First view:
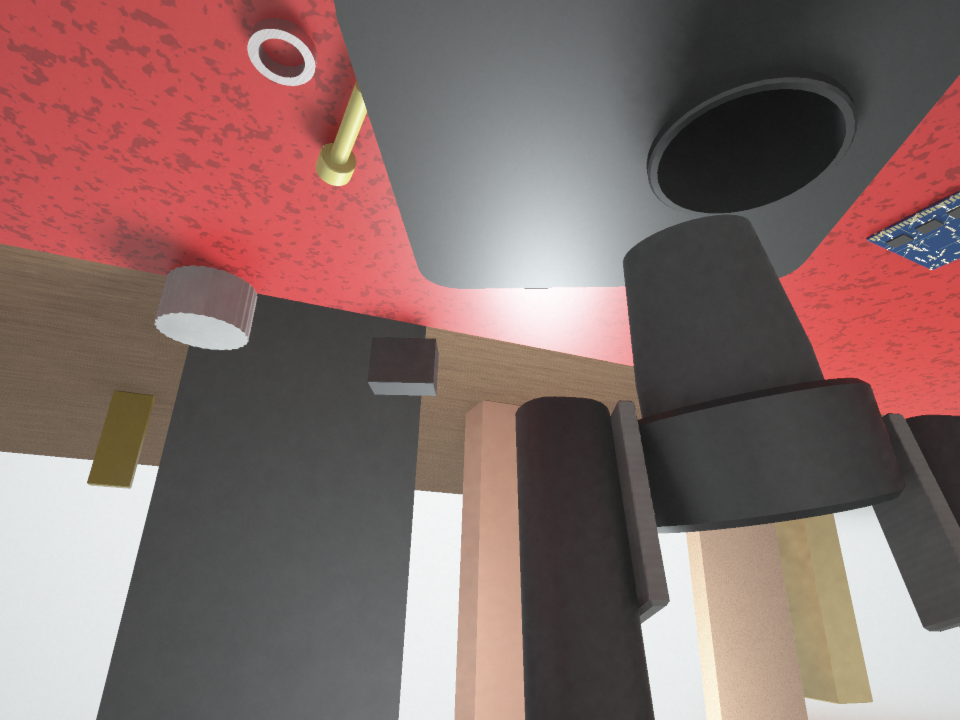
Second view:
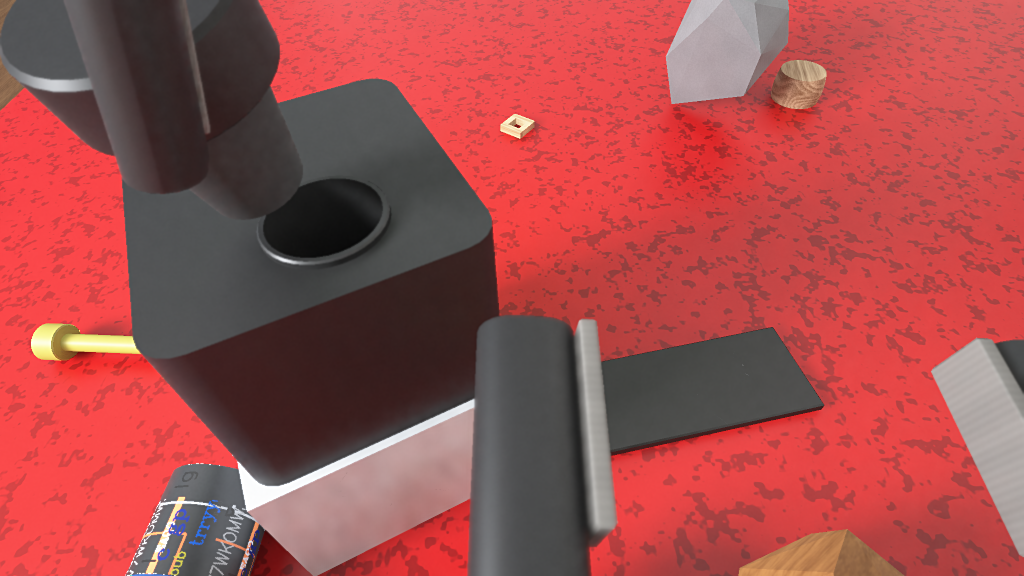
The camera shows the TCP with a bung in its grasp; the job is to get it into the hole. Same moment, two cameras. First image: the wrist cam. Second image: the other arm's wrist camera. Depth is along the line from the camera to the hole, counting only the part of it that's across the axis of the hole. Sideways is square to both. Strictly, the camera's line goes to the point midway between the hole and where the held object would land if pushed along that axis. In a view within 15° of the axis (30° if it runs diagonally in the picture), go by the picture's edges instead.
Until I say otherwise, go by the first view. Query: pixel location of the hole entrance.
(746, 159)

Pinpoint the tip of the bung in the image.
(685, 246)

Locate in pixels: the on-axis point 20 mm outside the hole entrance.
(769, 274)

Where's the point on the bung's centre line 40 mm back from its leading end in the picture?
(755, 497)

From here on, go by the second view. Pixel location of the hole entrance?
(323, 215)

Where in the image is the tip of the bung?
(256, 179)

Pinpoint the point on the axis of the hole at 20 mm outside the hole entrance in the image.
(294, 136)

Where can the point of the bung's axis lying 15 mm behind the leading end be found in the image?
(217, 129)

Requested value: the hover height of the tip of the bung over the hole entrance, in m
0.009 m

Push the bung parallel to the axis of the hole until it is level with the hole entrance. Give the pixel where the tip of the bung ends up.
(270, 210)

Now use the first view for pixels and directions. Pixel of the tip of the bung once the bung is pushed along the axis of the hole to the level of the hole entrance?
(679, 204)

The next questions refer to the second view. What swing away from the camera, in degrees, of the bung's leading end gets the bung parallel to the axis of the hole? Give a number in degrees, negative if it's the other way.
-10.3

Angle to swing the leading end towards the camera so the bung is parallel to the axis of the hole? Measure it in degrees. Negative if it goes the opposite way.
10.3

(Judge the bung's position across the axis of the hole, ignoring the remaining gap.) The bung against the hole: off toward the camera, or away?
away

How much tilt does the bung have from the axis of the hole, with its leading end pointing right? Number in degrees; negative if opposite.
9.2

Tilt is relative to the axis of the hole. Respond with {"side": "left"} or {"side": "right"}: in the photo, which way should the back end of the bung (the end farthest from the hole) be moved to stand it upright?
{"side": "right"}
